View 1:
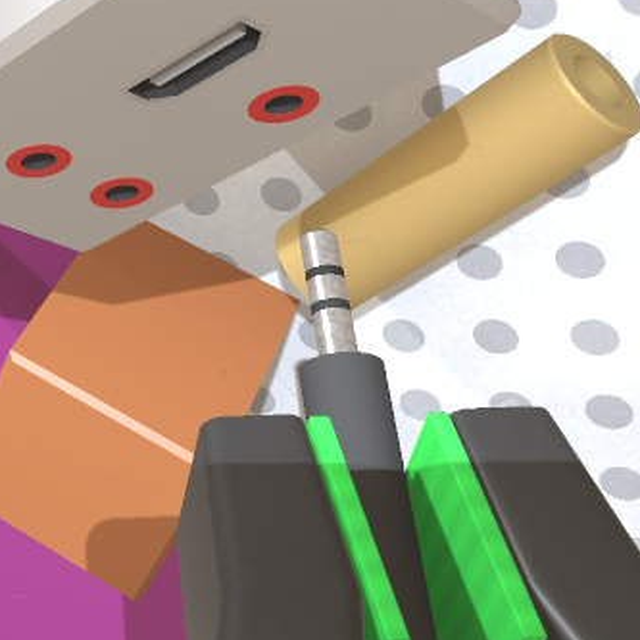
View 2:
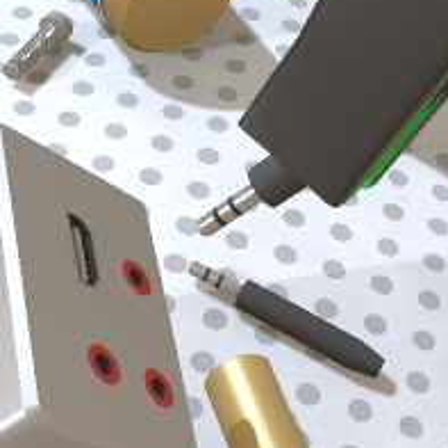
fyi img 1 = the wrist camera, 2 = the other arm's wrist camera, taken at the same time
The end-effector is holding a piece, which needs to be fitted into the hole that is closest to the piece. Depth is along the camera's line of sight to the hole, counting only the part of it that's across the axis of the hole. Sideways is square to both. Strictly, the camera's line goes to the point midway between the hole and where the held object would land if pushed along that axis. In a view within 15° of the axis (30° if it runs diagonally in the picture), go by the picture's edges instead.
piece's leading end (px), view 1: (317, 234)
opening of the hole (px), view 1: (283, 104)
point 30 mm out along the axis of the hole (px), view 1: (350, 373)
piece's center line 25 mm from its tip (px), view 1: (360, 482)
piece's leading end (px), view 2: (201, 229)
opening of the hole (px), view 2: (136, 277)
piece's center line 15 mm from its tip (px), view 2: (267, 184)
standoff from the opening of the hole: 15.6 mm
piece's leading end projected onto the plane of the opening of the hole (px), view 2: (134, 274)
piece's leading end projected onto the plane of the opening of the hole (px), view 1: (284, 101)

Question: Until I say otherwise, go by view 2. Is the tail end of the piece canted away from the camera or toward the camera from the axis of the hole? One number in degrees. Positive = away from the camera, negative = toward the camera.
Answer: -4

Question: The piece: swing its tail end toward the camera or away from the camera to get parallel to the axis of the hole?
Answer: away
